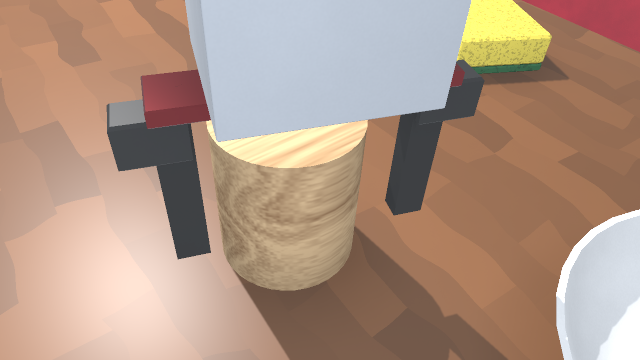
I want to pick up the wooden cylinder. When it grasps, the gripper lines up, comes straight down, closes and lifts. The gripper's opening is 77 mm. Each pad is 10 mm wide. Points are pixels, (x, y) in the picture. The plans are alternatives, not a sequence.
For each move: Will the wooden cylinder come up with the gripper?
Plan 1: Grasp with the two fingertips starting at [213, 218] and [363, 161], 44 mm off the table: Yes
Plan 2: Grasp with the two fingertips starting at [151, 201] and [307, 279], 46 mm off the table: No
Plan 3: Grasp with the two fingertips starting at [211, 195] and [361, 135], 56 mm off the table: Yes
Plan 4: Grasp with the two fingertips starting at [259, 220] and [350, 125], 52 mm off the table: Yes
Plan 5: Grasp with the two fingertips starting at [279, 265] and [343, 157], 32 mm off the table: Yes
